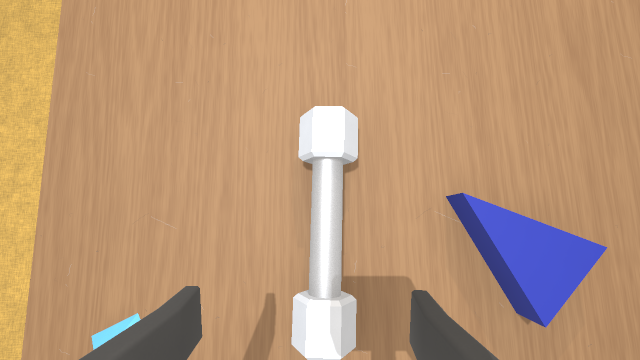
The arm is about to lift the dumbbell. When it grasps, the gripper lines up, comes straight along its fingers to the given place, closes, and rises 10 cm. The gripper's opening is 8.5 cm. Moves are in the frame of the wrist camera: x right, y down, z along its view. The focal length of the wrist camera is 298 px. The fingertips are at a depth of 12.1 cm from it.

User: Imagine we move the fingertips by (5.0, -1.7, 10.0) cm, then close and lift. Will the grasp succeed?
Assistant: No.

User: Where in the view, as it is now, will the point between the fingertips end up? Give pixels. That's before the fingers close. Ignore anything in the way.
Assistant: (378, 230)

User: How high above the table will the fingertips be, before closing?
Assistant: 2.5 cm
